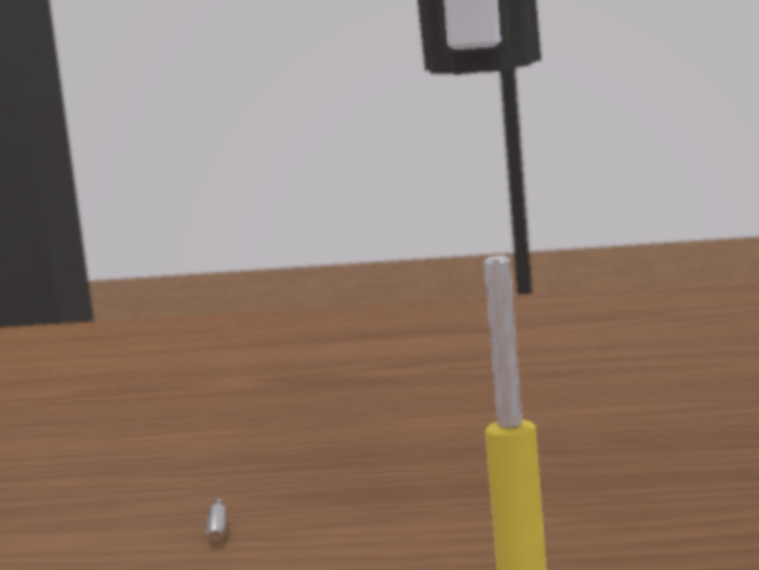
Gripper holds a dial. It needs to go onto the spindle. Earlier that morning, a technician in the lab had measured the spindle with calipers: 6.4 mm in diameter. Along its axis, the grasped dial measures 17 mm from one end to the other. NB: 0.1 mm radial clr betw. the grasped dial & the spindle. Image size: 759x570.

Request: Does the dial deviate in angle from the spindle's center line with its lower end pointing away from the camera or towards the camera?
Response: away

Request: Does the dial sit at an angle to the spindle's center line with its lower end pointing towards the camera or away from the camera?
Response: away

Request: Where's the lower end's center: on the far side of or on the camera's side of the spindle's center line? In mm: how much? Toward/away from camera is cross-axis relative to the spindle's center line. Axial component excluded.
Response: Hard to tell from this view: somewhere between 22 mm to the camera's side and 11 mm to the camera's side. A closer look or another angle would help.

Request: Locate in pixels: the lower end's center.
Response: (483,65)

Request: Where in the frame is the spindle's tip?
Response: (496,258)

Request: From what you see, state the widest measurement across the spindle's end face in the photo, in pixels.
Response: 20

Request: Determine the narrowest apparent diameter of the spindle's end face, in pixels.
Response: 3

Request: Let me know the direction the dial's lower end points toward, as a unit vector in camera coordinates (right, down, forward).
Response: [0.10, 0.95, 0.29]

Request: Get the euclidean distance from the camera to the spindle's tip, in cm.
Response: 36.3 cm

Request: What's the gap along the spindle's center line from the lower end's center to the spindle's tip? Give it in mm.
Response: 48 mm

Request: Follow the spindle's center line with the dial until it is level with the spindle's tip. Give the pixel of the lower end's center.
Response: (499,271)

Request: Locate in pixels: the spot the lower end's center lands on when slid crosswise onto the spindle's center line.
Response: (480,61)
